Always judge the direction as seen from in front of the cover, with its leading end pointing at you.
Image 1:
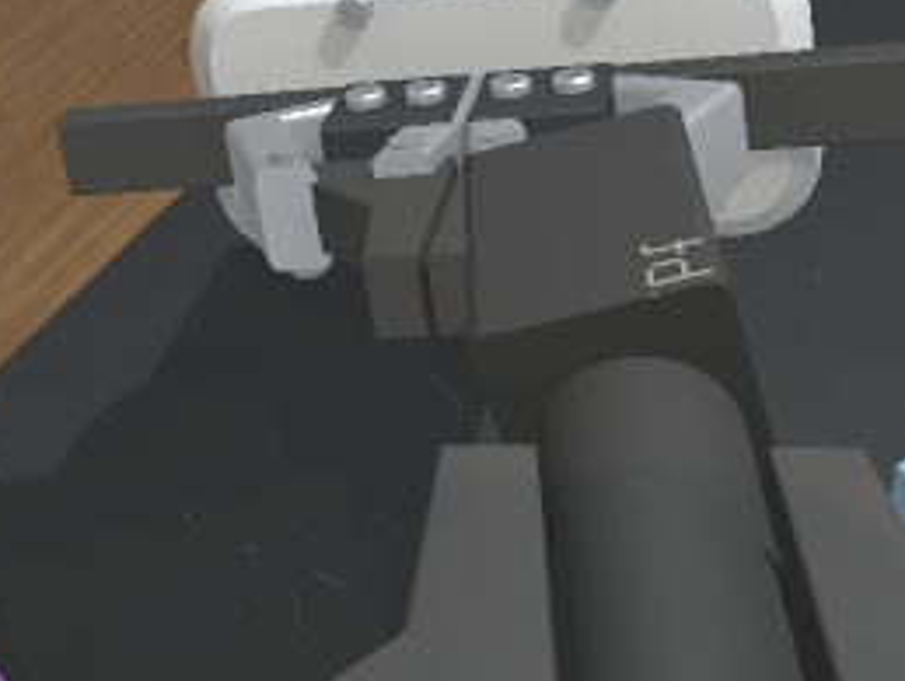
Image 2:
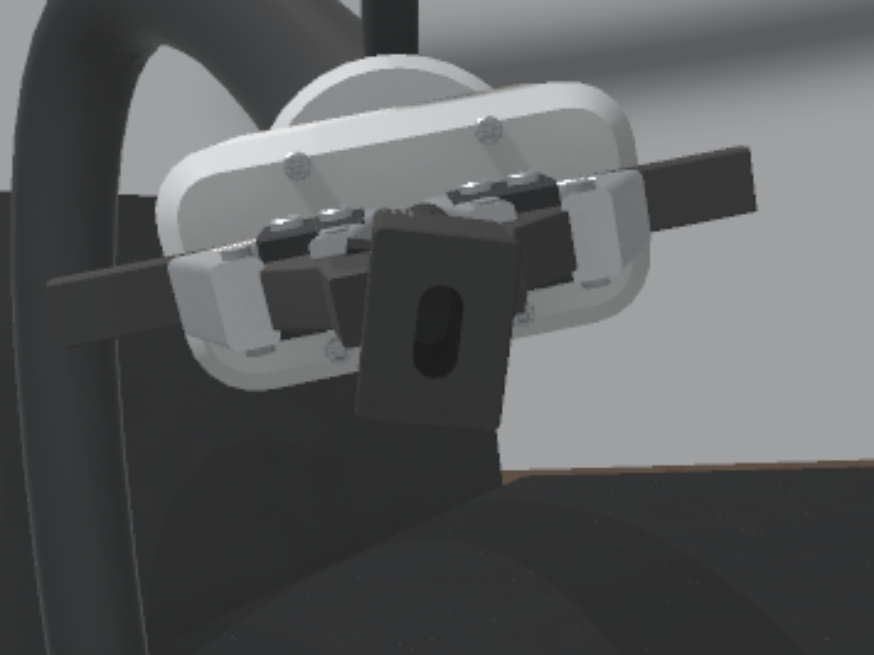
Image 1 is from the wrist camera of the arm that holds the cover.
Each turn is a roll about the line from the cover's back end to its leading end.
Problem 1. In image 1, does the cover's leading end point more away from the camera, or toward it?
Away
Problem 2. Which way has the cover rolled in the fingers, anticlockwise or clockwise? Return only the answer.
Clockwise
